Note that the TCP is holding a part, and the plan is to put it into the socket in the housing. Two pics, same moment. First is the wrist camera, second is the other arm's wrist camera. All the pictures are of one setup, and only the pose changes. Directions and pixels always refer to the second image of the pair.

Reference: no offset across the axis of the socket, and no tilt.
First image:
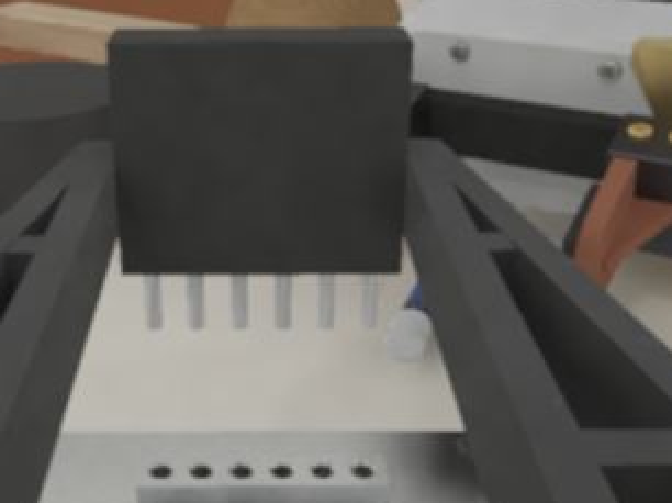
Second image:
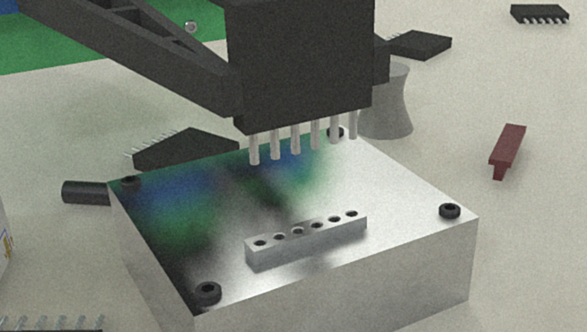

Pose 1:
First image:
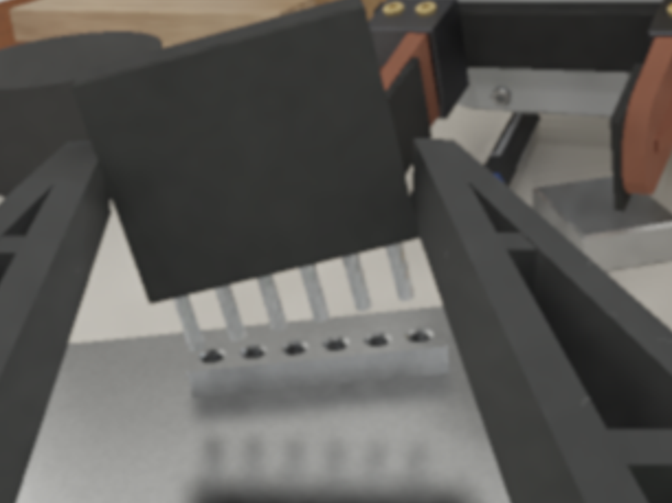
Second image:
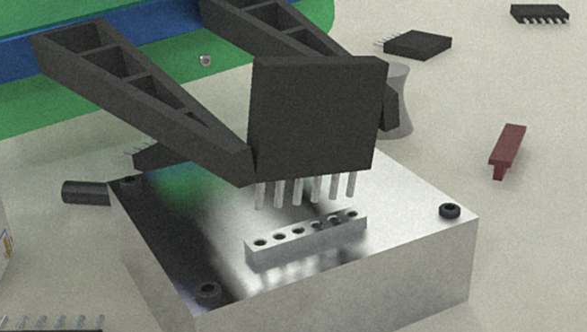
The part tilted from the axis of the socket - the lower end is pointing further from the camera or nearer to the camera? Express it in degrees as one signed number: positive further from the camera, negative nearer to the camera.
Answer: -4
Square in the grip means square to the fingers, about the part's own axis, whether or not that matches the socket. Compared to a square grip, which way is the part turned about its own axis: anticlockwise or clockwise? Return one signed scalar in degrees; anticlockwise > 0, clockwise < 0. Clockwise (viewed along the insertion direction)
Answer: -1
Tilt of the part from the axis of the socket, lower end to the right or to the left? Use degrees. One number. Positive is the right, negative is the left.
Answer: -8
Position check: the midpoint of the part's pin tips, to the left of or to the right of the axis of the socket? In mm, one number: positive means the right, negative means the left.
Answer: 0

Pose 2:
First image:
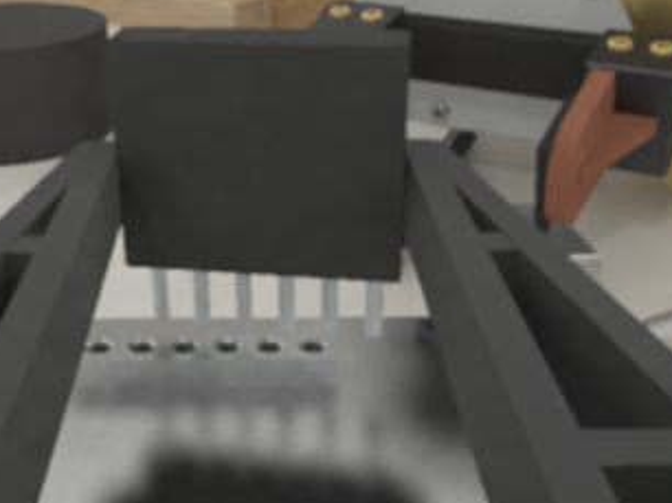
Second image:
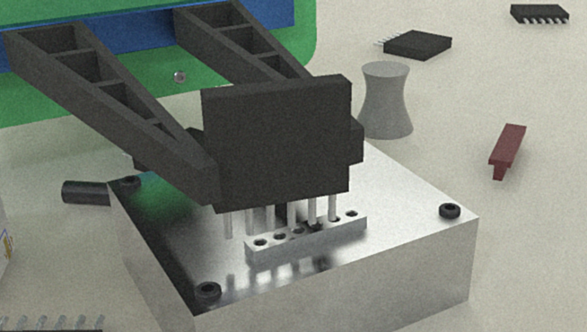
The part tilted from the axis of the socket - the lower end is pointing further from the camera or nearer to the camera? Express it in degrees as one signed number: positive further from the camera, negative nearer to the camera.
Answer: -1
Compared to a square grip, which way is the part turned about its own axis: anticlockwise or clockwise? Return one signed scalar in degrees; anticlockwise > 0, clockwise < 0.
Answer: -10
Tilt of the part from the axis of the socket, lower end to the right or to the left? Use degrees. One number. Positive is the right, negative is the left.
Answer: -1
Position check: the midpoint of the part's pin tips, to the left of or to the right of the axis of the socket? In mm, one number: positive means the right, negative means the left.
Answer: -6
